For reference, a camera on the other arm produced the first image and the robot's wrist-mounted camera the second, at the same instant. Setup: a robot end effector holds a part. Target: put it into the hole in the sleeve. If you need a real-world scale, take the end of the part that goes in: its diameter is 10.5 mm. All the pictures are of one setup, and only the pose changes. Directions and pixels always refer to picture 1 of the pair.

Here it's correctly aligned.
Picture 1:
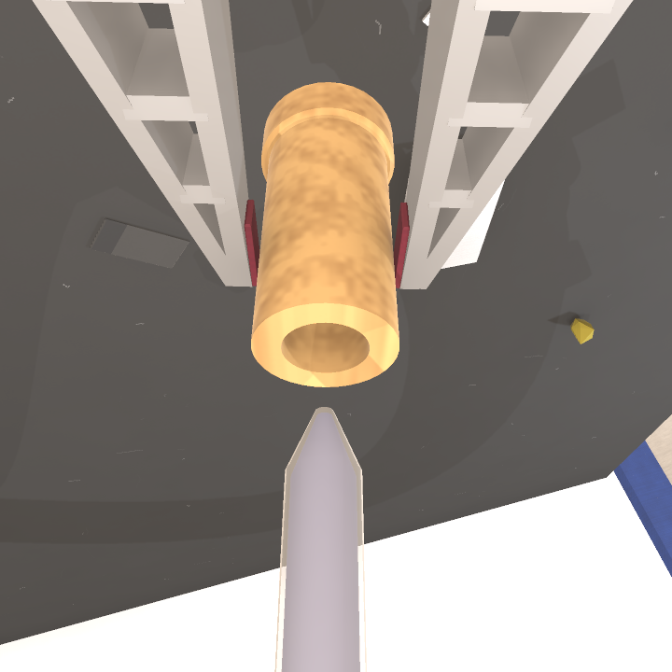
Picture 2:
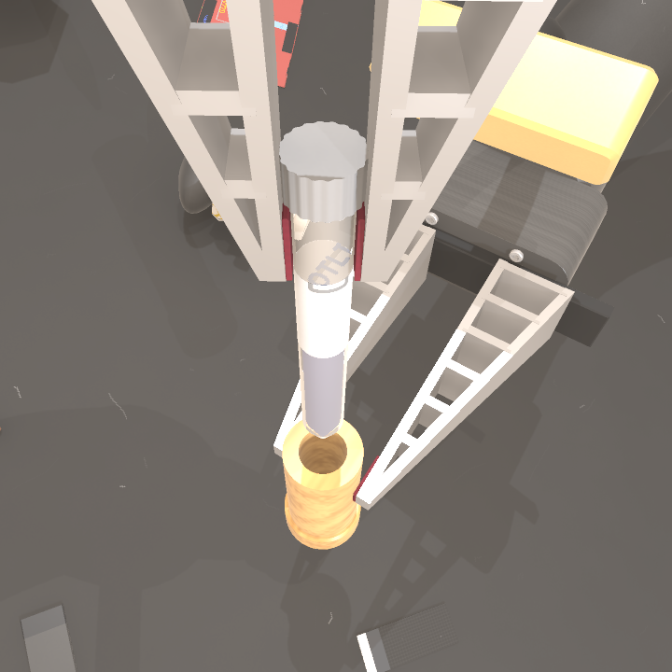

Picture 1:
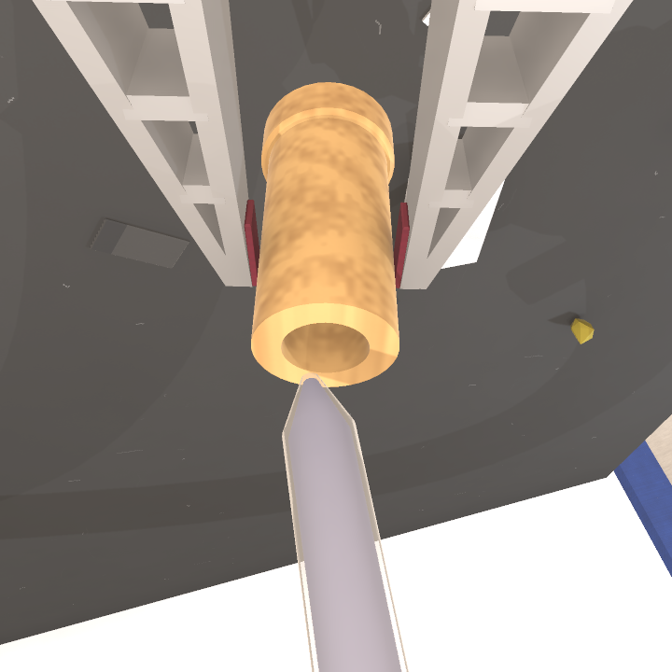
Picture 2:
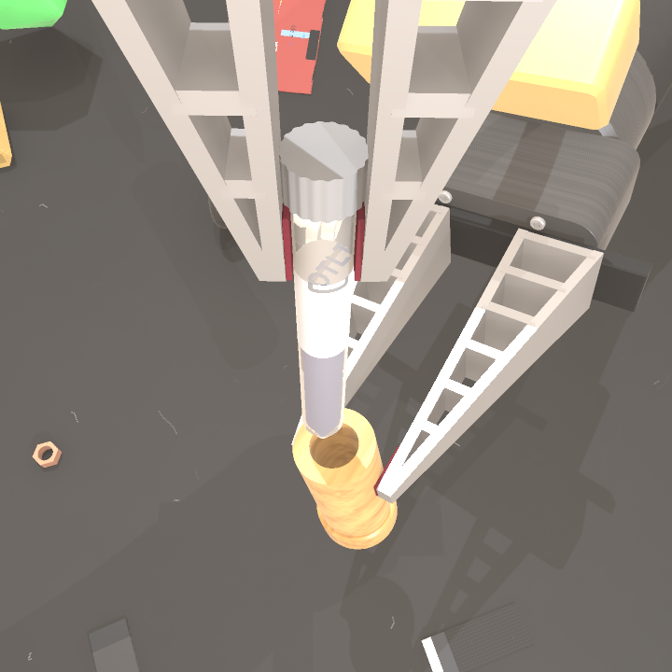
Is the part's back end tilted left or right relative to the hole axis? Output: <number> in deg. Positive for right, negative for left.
9
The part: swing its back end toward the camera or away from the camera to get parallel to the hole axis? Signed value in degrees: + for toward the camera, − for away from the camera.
-5
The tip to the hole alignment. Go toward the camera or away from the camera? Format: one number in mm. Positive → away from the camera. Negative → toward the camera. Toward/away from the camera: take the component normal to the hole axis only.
0

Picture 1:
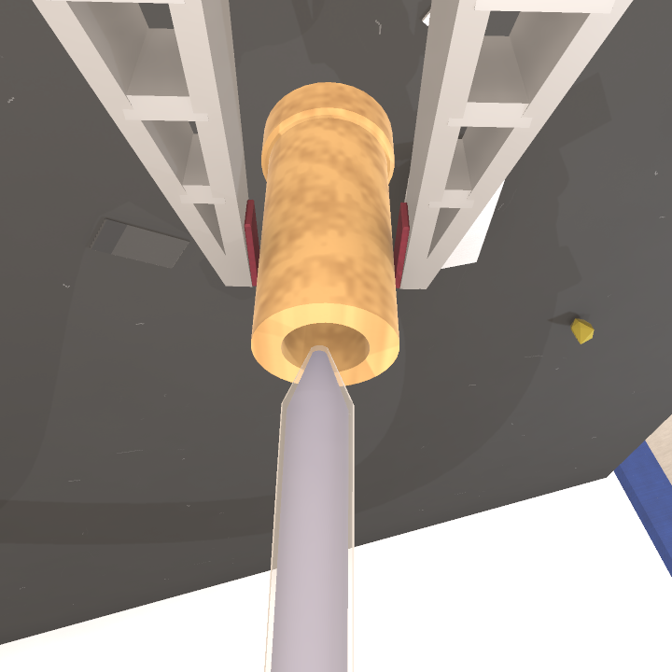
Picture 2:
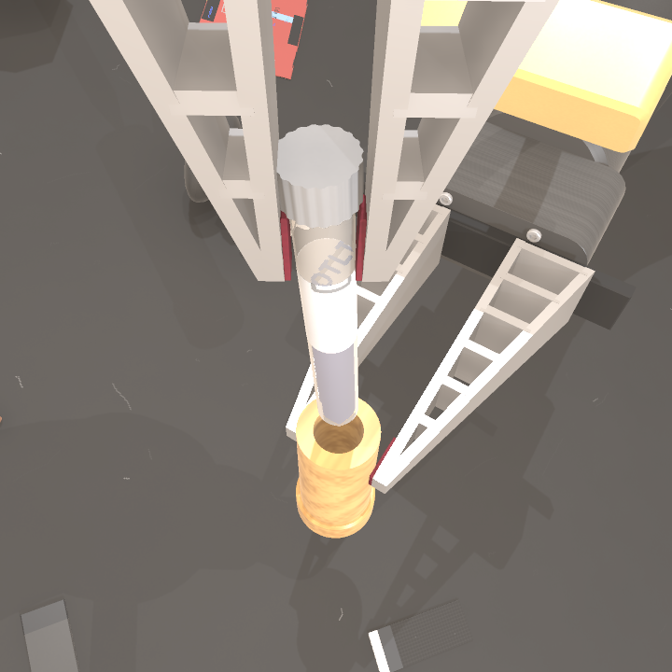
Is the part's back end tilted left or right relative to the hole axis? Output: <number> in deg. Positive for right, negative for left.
-1
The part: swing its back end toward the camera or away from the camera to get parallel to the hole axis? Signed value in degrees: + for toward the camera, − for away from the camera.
5
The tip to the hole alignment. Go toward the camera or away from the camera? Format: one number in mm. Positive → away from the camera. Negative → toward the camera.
2

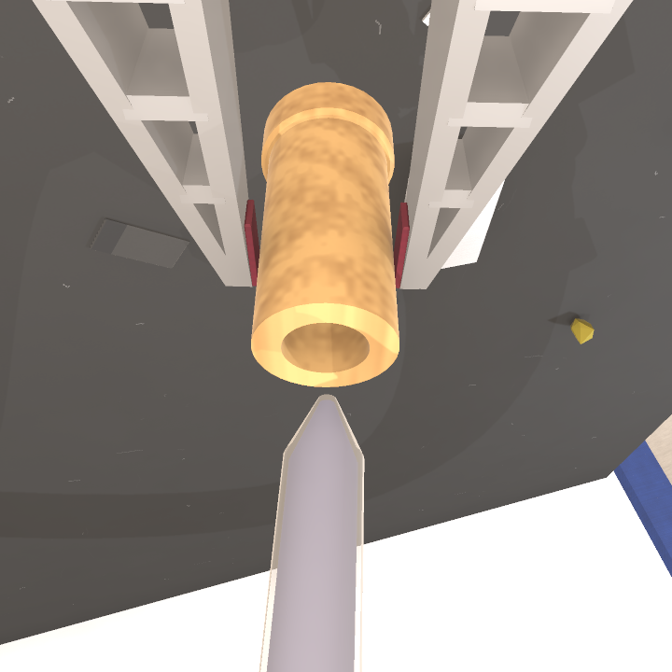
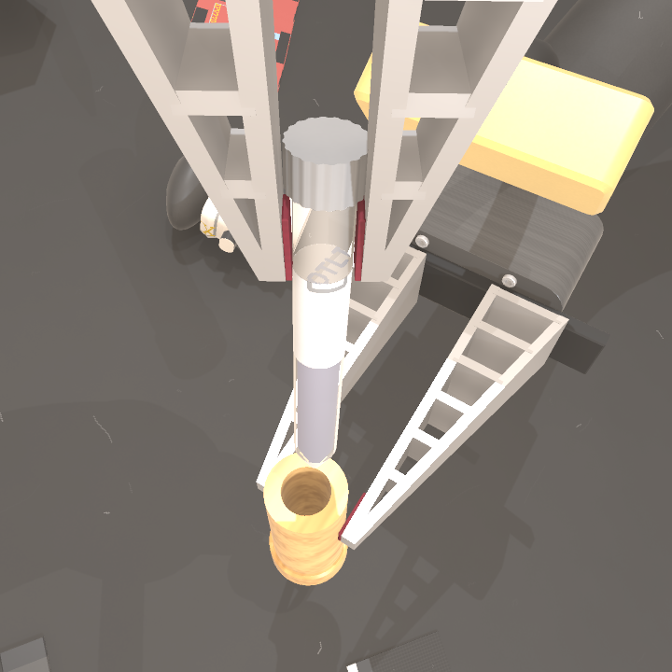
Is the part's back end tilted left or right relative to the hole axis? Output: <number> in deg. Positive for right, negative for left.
-2
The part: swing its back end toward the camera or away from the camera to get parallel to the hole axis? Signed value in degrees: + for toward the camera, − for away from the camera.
-7
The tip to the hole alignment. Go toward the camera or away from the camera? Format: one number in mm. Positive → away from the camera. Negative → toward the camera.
4

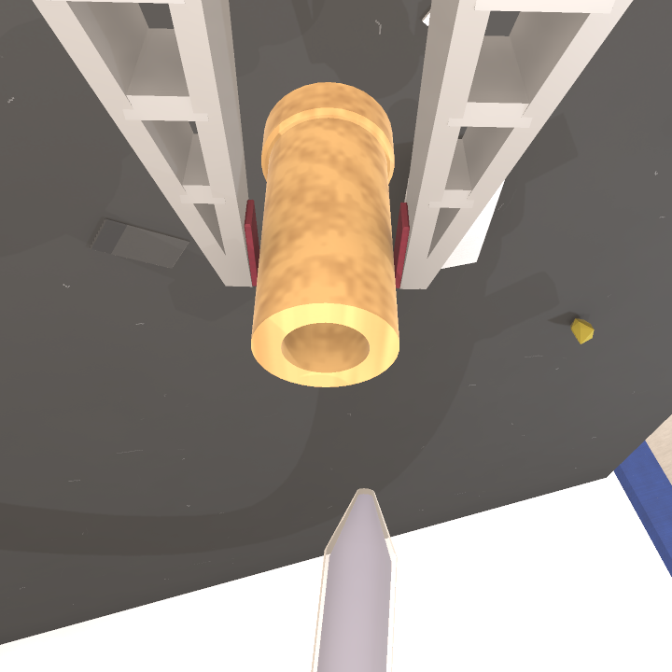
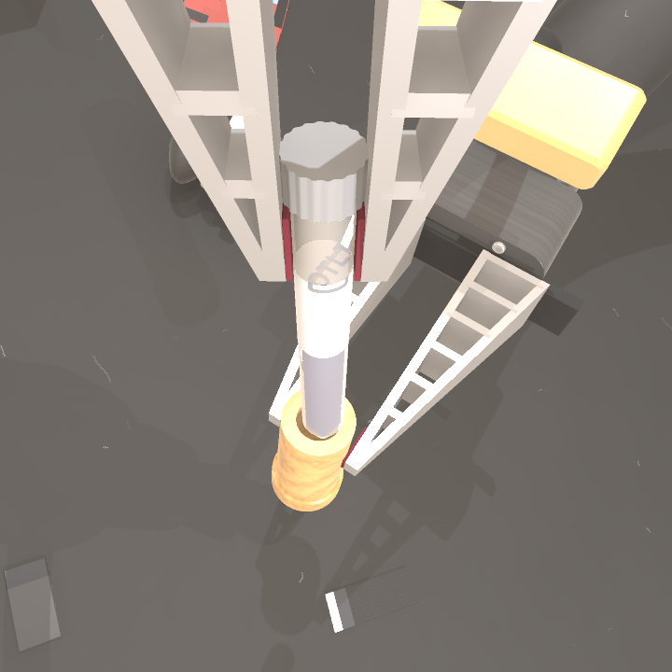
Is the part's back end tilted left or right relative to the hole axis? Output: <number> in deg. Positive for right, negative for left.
-6
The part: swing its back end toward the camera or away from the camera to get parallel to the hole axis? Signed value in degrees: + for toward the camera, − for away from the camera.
1
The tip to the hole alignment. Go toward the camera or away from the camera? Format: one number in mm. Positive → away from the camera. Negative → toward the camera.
-11

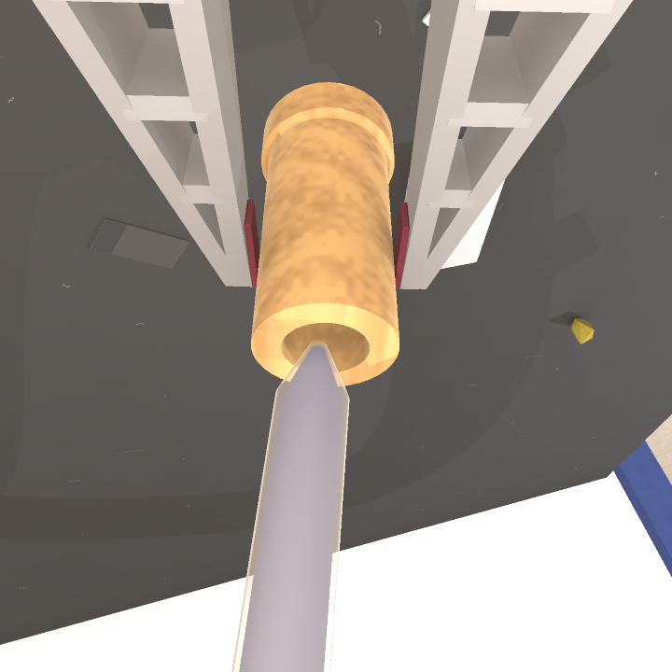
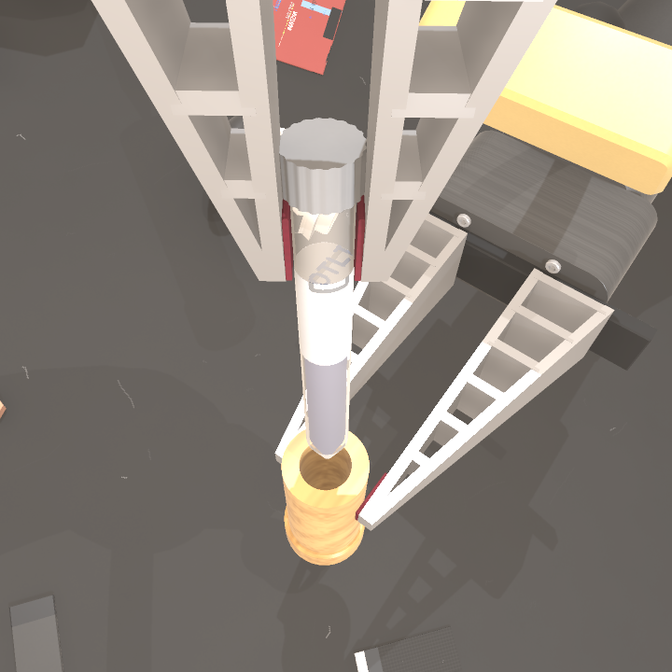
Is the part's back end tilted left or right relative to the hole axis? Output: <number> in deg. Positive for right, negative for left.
-4
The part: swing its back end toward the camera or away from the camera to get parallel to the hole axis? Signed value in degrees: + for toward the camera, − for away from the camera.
-4
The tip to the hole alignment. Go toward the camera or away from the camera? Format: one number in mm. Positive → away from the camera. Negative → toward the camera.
2
